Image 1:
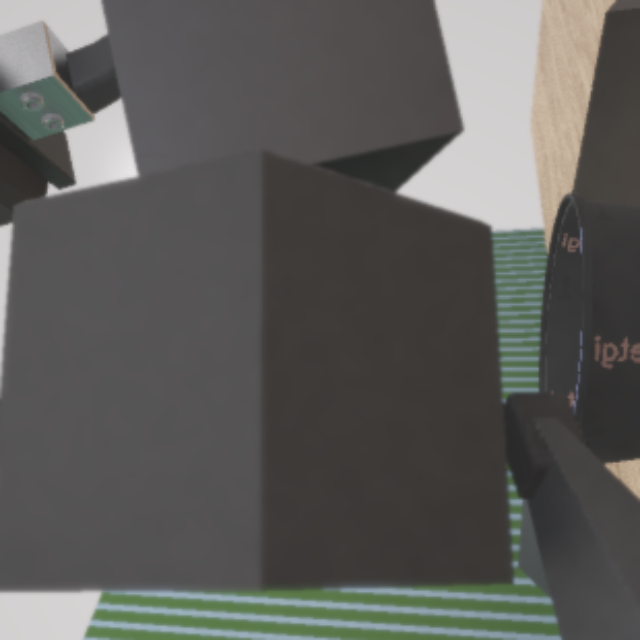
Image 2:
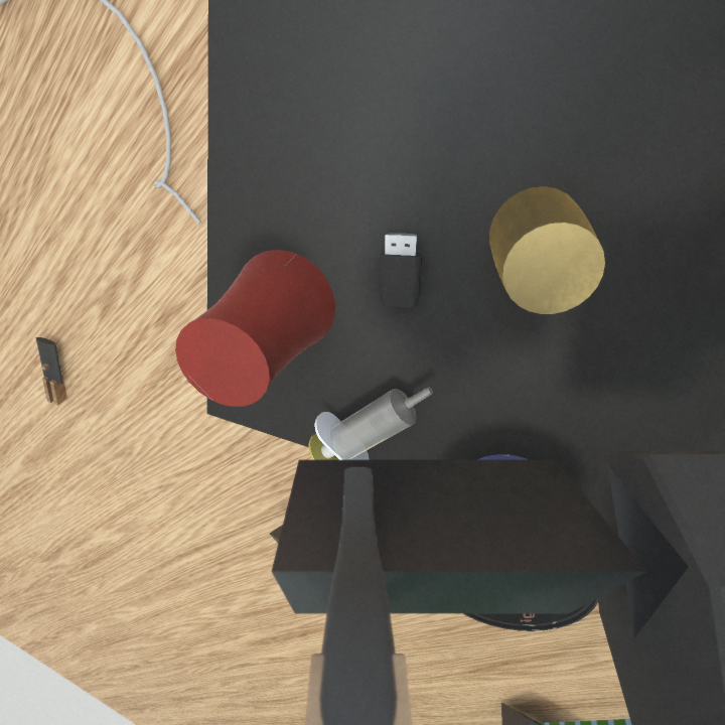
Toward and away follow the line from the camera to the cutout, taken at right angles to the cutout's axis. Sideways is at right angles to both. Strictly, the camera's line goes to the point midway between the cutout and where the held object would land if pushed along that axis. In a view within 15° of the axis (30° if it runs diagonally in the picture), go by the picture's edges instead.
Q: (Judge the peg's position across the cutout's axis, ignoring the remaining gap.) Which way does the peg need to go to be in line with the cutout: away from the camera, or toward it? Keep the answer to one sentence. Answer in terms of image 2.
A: It needs to go toward the camera.

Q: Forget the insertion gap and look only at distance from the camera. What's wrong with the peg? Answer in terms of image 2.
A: Too far from the camera.

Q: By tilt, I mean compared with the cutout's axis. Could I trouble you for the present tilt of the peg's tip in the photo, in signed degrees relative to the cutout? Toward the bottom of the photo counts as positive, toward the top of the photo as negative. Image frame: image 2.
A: -2.1°

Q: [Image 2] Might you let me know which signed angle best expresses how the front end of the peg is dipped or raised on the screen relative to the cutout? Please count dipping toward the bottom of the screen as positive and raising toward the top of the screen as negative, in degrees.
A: -2.1°

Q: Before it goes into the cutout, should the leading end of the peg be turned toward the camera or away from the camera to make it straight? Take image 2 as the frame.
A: toward

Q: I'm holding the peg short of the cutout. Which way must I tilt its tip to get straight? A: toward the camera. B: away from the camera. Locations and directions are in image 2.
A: A

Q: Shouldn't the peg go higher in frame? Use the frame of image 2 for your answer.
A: No

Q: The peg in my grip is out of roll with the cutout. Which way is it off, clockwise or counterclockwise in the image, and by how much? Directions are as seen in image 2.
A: Clockwise, by 7.2°.

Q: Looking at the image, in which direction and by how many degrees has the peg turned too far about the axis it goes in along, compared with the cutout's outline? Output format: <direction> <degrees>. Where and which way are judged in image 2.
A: clockwise 7.2

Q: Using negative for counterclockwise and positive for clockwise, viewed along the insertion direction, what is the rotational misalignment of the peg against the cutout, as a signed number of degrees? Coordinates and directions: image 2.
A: +7.2°
